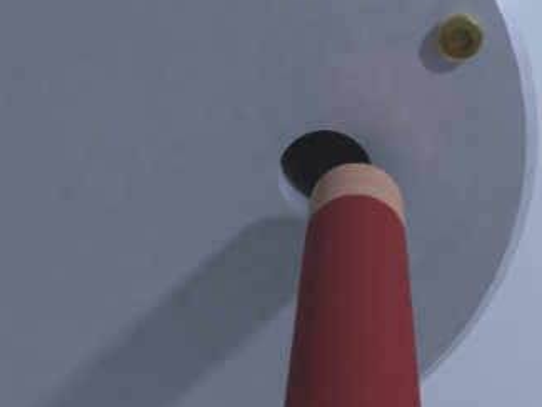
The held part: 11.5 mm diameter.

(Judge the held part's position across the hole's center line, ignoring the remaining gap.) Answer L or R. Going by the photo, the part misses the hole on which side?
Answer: R
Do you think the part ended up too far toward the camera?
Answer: No
